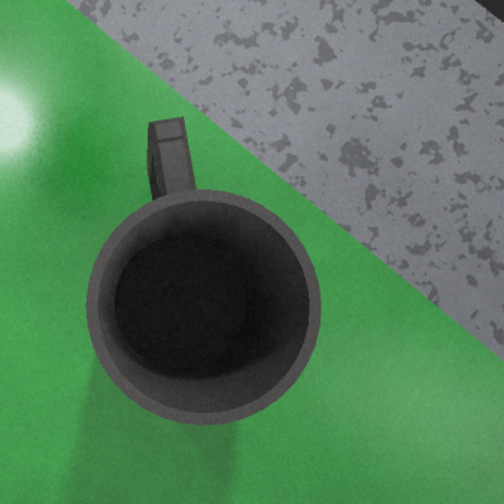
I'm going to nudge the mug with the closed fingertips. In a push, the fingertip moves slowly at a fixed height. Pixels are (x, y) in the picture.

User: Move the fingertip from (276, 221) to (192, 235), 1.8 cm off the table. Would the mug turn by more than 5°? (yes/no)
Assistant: yes
